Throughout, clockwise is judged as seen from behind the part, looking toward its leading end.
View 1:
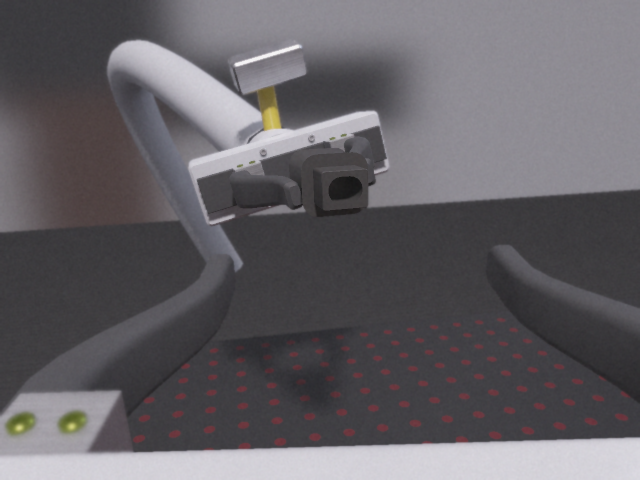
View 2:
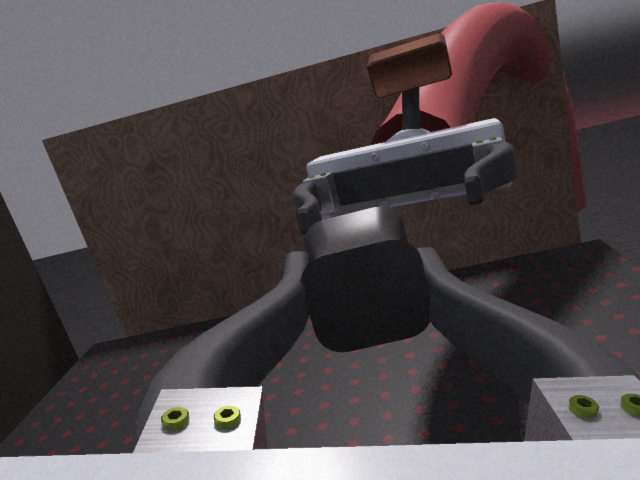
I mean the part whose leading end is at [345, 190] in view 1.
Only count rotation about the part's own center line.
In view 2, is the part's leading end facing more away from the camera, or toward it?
away
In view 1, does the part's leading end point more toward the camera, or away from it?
toward
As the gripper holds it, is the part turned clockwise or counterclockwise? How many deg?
13° counterclockwise
